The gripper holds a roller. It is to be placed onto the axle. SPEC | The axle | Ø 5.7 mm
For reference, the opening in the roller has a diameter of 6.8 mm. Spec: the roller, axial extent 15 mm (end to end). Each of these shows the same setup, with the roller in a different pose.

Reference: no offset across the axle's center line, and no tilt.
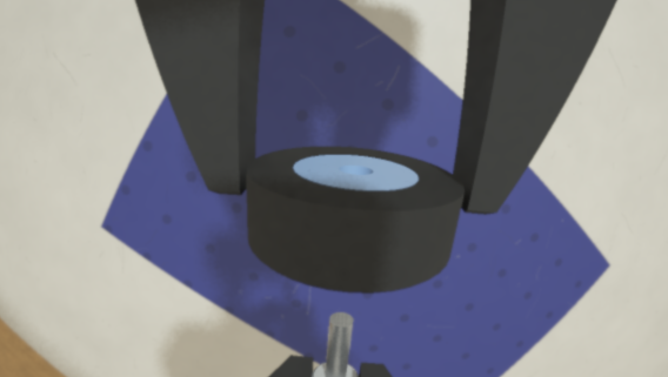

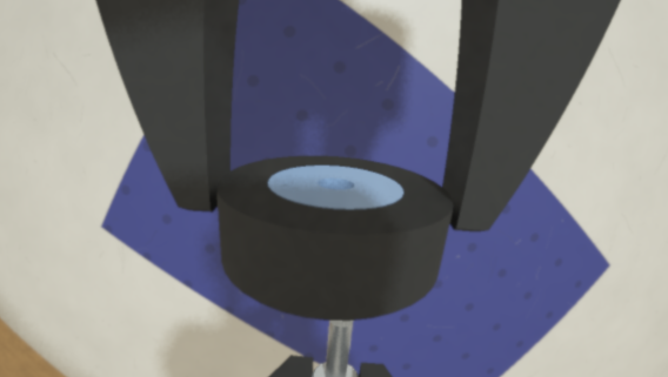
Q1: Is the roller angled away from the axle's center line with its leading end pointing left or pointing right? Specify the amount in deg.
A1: 0°
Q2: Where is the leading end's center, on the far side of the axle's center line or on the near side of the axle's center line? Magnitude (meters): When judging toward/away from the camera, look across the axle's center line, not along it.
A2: Near side, 0.006 m
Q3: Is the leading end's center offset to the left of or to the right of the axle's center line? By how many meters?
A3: Left, 0.004 m
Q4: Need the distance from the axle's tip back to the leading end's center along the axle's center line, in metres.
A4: 0.021 m

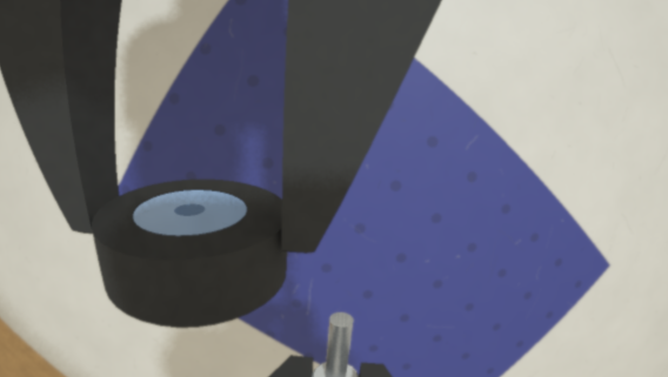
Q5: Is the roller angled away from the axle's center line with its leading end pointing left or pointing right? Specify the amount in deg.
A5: Left, 1°
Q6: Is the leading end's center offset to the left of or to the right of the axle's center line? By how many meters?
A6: Left, 0.034 m
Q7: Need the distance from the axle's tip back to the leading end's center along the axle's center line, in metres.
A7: 0.012 m

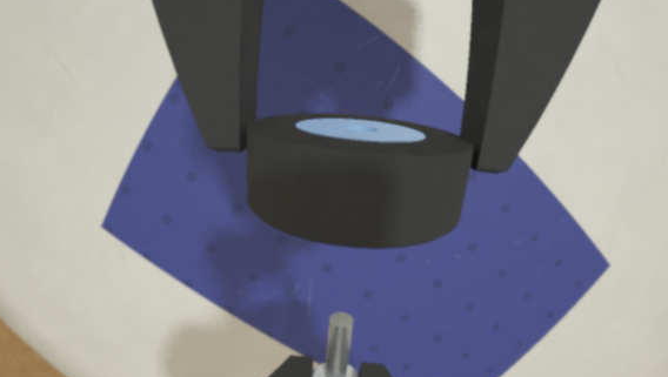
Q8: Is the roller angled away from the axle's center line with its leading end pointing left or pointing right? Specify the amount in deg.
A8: 0°
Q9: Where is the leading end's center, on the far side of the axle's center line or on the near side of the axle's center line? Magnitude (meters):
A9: 0.000 m
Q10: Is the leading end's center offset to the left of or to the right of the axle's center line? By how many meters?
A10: 0.000 m
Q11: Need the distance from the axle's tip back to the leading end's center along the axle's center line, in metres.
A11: 0.030 m
